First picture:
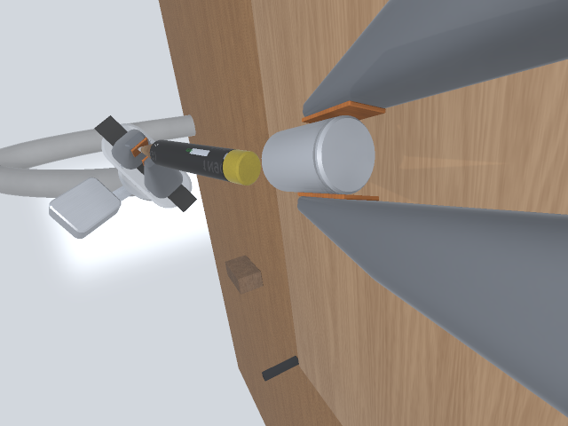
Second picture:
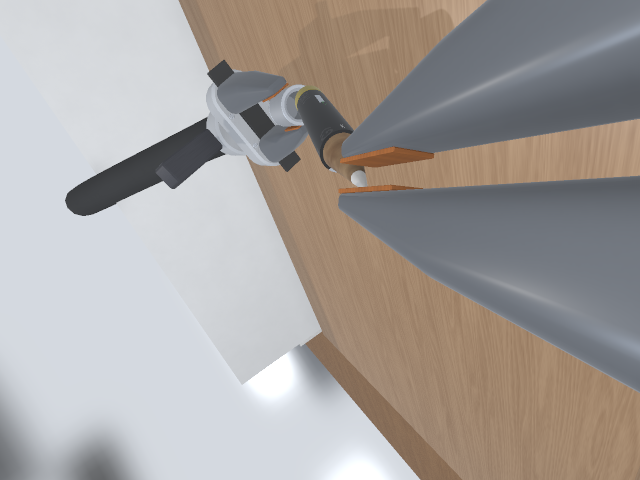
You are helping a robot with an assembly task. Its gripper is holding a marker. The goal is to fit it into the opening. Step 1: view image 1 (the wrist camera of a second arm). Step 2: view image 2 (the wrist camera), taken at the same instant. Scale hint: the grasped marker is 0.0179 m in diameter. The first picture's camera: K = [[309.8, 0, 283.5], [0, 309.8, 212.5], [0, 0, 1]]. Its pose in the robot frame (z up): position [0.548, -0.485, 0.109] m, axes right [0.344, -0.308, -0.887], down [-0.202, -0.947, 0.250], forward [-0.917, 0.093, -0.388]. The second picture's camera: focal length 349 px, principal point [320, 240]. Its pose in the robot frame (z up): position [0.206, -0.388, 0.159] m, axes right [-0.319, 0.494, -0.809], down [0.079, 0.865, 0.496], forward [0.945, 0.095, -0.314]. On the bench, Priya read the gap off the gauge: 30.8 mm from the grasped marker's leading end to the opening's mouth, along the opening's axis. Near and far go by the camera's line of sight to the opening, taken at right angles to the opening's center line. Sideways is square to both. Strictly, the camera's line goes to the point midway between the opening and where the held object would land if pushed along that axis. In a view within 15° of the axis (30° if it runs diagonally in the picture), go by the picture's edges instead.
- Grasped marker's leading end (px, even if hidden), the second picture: [309, 101]
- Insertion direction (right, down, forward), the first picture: [0.53, 0.09, -0.84]
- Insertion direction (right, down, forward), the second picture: [-0.36, -0.27, 0.89]

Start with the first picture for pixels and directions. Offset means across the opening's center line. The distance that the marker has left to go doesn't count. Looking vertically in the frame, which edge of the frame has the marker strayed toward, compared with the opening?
The bottom edge

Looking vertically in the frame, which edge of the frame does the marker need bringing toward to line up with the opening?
The top edge
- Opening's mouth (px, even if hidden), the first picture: [287, 161]

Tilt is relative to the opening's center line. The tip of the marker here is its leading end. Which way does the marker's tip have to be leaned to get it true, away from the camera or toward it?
Toward

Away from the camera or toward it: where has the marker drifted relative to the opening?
Toward it

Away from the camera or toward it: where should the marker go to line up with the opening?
Away from it

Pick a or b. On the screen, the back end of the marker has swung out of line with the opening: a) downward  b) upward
b
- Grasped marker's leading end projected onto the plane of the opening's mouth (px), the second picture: [294, 104]
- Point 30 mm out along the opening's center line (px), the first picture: [256, 164]
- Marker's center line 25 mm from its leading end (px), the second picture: [316, 111]
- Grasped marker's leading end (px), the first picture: [250, 168]
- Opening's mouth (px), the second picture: [300, 105]
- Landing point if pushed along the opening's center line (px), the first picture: [281, 166]
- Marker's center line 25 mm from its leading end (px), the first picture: [219, 163]

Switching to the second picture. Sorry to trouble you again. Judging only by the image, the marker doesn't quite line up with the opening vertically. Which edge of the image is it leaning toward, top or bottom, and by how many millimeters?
Top, 1 mm

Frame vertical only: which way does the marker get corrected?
Toward the bottom

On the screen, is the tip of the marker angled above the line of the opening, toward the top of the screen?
Yes

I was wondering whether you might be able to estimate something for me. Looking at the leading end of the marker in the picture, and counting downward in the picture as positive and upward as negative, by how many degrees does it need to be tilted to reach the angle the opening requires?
+14°

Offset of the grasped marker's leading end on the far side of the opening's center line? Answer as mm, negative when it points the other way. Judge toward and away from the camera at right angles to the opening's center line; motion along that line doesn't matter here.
-4

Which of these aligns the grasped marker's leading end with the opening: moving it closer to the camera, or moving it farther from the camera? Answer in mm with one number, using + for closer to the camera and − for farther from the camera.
-4
